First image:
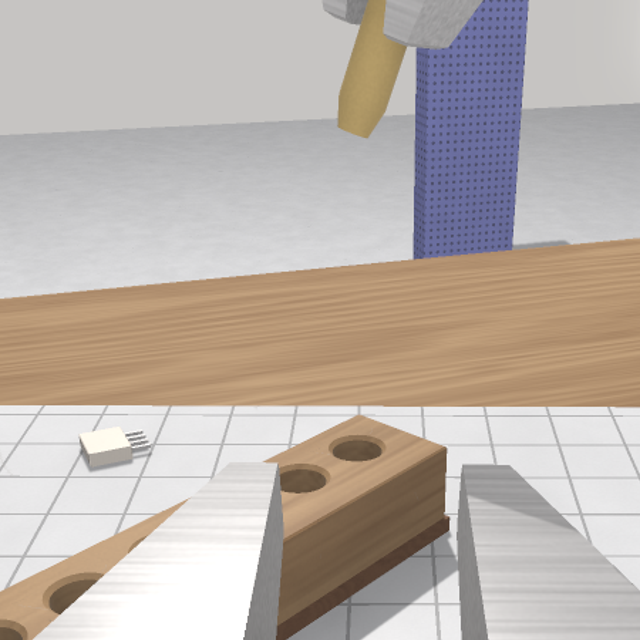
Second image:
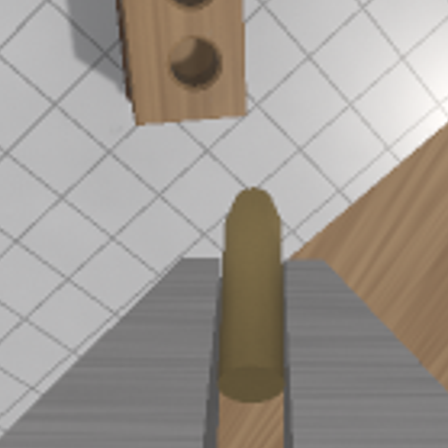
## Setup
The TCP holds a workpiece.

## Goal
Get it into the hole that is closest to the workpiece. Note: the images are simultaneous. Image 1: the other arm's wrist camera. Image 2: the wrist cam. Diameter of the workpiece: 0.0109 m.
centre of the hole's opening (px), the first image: [357, 447]
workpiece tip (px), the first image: [352, 132]
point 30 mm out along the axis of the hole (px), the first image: [355, 339]
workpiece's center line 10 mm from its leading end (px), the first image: [367, 86]
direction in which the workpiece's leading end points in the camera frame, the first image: [-0.34, 0.85, 0.39]
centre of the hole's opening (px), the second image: [195, 64]
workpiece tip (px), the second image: [253, 201]
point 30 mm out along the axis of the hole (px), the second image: [211, 104]
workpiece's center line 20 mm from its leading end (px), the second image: [252, 280]
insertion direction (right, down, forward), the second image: [-0.21, -0.55, 0.81]
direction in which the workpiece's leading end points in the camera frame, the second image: [-0.01, -0.78, 0.63]
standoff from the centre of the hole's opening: 78.2 mm
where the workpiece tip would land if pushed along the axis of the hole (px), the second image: [200, 69]
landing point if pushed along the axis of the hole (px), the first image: [357, 444]

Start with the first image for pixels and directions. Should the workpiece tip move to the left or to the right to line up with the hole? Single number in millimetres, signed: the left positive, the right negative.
0.0

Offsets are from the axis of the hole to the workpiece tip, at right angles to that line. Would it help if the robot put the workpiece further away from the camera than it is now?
No

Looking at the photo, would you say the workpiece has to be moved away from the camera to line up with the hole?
No

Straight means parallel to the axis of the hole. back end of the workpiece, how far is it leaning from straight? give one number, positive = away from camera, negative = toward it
+5°

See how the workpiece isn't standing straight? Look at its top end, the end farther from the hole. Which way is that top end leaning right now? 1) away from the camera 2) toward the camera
1

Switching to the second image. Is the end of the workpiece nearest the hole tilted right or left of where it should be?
right

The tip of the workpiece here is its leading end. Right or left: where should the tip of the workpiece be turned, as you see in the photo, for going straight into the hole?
left

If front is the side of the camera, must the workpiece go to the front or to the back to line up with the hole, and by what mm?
To the front, 1.8 mm.
